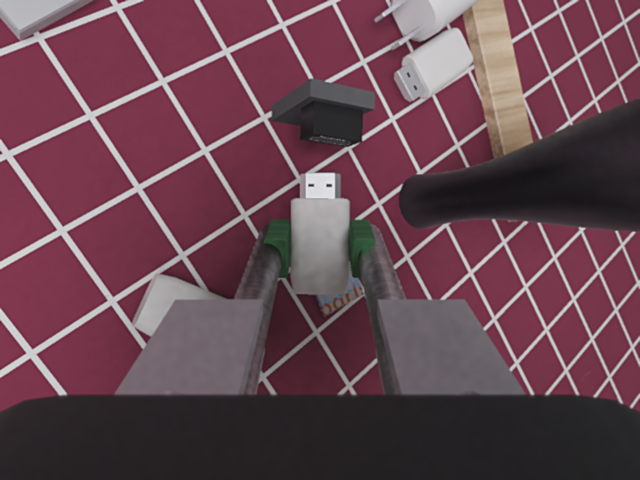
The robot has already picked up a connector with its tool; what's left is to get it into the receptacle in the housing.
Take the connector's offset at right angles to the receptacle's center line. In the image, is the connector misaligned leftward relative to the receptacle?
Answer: Yes

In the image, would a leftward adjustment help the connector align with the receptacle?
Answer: No

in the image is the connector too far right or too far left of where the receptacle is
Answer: too far left
